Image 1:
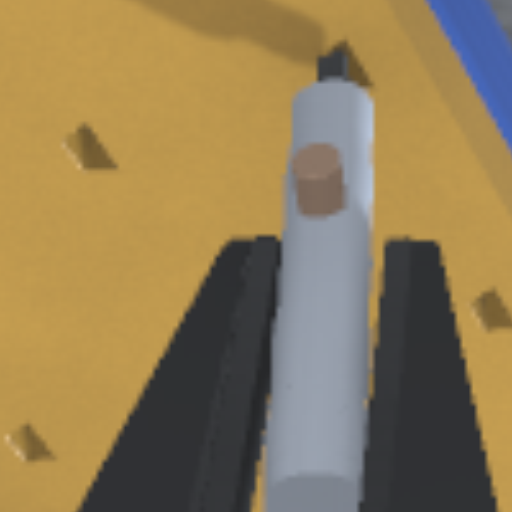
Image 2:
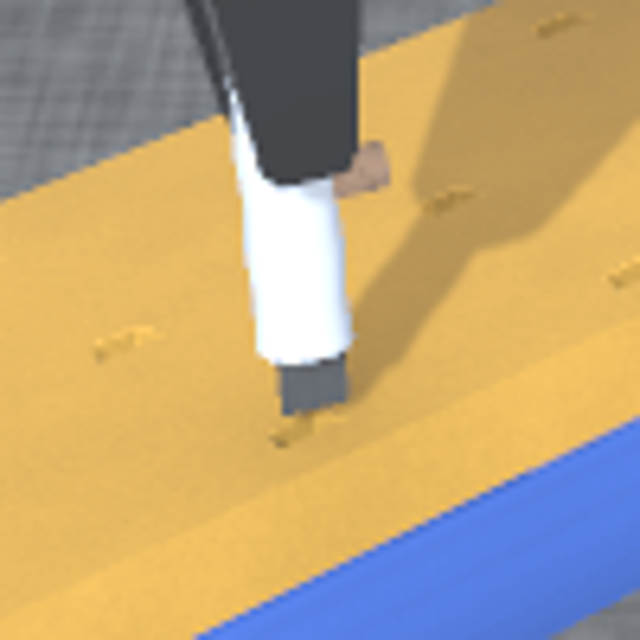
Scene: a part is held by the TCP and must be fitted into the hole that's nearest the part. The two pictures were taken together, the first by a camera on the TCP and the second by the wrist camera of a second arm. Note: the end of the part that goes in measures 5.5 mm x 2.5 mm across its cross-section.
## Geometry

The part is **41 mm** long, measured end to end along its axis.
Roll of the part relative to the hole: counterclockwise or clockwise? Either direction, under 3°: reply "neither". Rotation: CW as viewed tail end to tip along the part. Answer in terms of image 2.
clockwise
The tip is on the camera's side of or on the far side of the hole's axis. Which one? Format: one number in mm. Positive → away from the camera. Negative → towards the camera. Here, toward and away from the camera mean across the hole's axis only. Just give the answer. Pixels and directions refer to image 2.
0.8
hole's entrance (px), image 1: (343,69)
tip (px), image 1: (334,72)
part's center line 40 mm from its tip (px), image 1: (315,489)
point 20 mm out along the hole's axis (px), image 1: (321,252)
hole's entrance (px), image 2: (301,427)
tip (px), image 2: (311,402)
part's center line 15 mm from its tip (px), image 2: (292,227)
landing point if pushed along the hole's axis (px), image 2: (314,420)
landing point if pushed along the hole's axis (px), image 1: (336,59)
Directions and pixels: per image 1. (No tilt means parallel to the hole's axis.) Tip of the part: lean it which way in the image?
Right
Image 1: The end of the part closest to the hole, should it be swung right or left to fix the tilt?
It should be swung right.
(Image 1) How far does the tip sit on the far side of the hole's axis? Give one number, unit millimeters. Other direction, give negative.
-1.1
